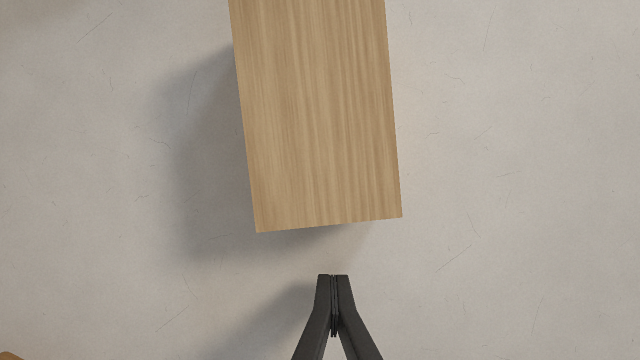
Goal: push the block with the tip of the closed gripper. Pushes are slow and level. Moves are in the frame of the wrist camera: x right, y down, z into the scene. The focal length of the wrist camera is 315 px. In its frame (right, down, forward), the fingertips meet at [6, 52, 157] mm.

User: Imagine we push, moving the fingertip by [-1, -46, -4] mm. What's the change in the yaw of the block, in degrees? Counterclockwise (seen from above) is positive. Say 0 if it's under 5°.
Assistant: 0

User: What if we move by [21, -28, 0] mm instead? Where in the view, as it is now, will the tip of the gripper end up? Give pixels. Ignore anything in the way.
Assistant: [375, 229]

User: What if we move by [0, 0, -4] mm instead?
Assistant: [332, 288]
